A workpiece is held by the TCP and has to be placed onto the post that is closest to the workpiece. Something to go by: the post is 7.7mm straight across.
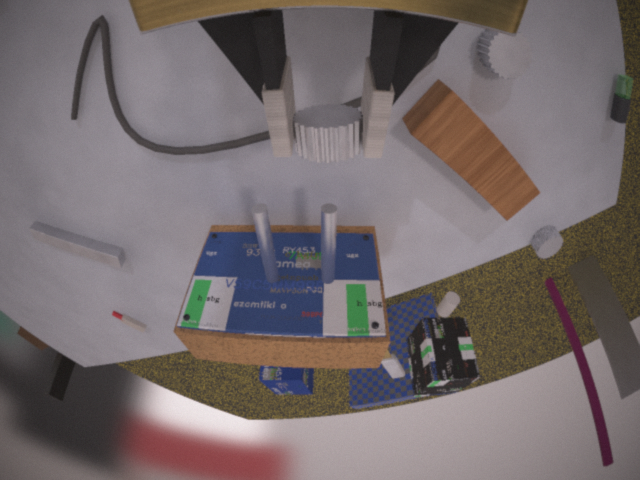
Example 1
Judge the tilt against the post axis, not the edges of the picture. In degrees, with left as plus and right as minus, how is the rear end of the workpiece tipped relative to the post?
+3.1°
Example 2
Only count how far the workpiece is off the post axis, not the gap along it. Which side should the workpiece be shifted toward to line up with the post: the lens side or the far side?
the lens side
